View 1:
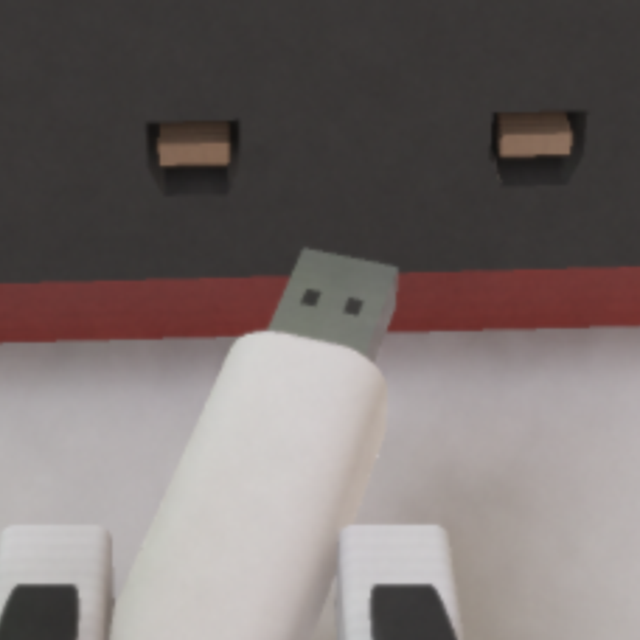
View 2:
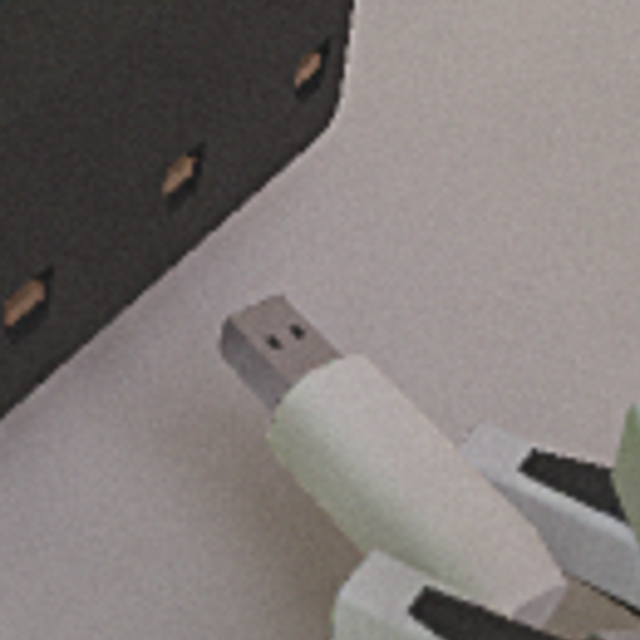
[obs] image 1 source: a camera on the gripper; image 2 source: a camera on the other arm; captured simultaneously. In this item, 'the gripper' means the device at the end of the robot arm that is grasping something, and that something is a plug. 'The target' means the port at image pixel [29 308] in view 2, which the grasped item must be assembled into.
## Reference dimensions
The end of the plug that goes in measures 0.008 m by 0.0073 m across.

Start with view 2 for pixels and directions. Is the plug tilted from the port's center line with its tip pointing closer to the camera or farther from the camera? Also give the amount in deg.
7° farther
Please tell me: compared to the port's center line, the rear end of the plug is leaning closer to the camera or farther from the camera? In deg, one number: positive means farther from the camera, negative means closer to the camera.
-7
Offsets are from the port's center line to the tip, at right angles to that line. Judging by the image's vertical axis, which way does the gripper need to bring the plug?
Down
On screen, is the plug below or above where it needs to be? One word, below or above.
above
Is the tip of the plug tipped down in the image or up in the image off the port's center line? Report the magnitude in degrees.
19° up
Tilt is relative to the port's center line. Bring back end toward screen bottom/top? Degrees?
Toward screen top, 19°
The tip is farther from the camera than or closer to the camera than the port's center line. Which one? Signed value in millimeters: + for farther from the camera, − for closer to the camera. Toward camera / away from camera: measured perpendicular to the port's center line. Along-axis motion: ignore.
10
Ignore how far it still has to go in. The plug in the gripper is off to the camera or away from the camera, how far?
Away from the camera, 10 mm.
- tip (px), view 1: (350, 287)
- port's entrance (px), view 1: (193, 158)
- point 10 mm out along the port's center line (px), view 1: (192, 217)
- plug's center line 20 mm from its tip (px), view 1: (280, 462)
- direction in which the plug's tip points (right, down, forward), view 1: [0.31, -0.68, 0.67]
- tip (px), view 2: (245, 325)
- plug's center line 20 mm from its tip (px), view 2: (361, 449)
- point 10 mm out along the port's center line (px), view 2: (101, 345)
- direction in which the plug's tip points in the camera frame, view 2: [-0.55, -0.62, 0.56]
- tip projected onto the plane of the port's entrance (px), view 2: (98, 255)
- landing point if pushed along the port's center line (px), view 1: (337, 159)
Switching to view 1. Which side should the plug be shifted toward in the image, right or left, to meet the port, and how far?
Left, 13 mm
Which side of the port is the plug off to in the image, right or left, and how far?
Right, 13 mm
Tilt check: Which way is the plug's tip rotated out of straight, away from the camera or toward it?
The tip is rotated 9° toward the camera.
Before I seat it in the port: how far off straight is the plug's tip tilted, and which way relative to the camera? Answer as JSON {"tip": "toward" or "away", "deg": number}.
{"tip": "toward", "deg": 9}
